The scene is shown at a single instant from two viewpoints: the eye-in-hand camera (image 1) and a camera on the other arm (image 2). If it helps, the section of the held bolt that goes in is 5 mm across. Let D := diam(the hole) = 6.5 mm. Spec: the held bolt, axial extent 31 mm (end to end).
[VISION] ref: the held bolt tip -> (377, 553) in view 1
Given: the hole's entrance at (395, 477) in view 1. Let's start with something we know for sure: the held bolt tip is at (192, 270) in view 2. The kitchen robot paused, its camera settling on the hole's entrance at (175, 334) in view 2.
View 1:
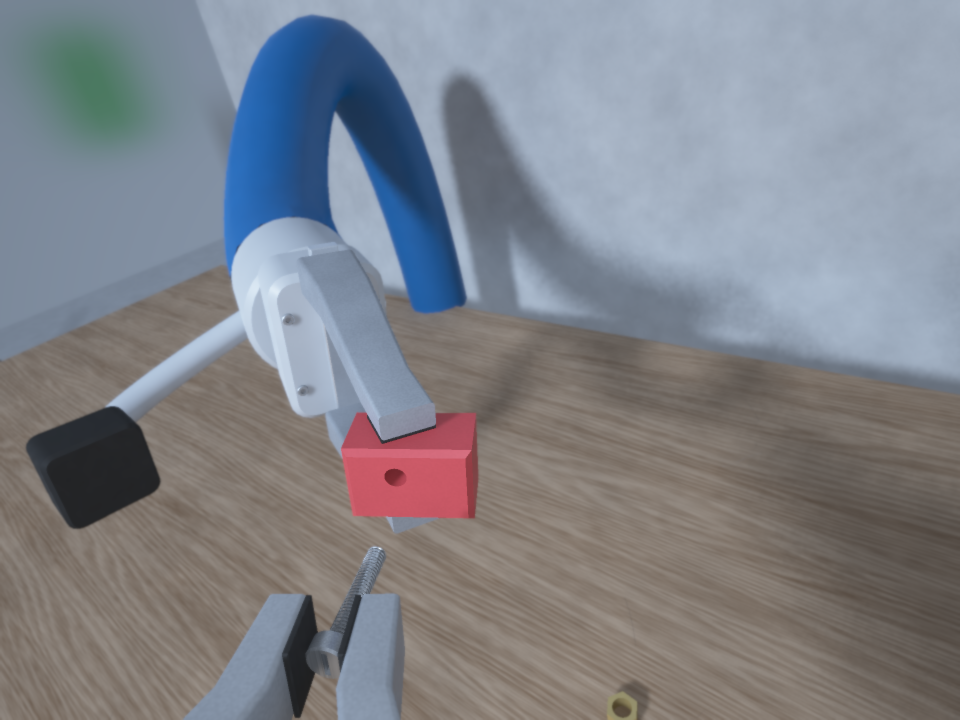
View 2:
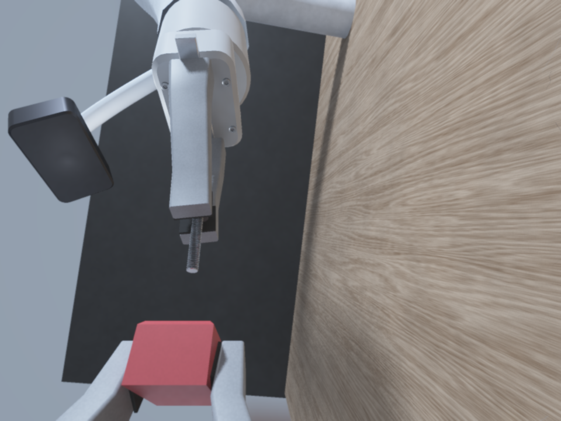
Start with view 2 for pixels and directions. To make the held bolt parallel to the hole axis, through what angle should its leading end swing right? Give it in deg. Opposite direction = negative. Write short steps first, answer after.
Leading end at (192, 270)
20 mm back along its center line: (196, 229)
If it were straight, that would be at (199, 232)
The difference has a component of 3.1 px left
At about 2.23 px/mm, that's 3.1 / 2.23 = 1.4 mm
Its rear end leans asin(1.4 / 20) = 4° that way, so its leading end points right
So: -4

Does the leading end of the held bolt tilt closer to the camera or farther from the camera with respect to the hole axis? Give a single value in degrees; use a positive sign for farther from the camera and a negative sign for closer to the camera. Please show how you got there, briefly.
Leading end at (192, 270)
20 mm back along its center line: (196, 229)
If it were straight, that would be at (199, 232)
The difference has a component of 2.7 px closer to the camera
At about 1.22 px/mm, that's 2.7 / 1.22 = 2.2 mm
Its rear end leans asin(2.2 / 20) = 6° that way, so its leading end points farther from the camera
So: 6

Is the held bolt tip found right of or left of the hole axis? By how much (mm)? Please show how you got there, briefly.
Leading end at (192, 270), hole at (175, 334)
Gap along the axis ≈ 26.7 mm
Pushed straight in, it lands at (180, 334)
Its miss has a component of 4.8 px right
Scale that way ≈ 2.74 px/mm
Offset = 4.8 / 2.74 = 1.8 mm
So: Right, 1.8 mm

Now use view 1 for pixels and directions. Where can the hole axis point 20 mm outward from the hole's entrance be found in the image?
(380, 528)

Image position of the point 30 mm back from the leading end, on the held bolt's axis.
(327, 662)

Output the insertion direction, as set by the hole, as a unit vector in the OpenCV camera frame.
[0.06, -0.48, 0.88]

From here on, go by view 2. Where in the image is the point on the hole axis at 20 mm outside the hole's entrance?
(185, 285)

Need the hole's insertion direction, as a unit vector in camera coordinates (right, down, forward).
[0.00, 0.78, -0.62]

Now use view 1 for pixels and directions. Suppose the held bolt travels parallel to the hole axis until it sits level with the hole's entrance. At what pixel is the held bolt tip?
(397, 482)

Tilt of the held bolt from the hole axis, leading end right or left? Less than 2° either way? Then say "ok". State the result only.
Right

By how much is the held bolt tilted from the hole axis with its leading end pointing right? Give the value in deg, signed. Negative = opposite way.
8
